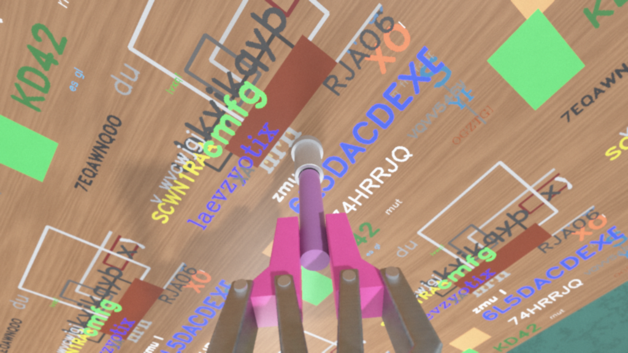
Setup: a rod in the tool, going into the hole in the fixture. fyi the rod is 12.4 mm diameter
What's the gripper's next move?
It's lined up and straight, so slide it straight in.
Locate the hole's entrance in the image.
(309,176)
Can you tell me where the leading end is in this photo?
(309,178)
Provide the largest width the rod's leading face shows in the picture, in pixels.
21
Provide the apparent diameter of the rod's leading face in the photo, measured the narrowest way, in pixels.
18
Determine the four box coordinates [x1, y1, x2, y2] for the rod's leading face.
[298, 169, 319, 187]
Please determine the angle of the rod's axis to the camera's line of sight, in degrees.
31.4
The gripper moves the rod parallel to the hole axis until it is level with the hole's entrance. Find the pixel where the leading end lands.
(309,177)
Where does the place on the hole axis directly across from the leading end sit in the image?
(309,177)
